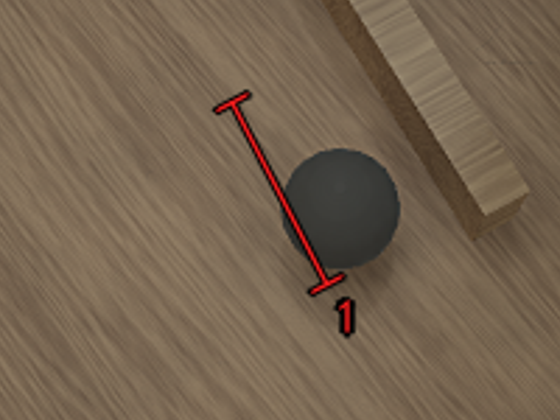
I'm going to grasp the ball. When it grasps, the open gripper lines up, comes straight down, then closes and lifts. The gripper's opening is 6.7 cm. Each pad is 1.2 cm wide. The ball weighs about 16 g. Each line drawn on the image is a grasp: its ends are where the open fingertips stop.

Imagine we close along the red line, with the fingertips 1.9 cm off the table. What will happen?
It slips out as the fingers close.
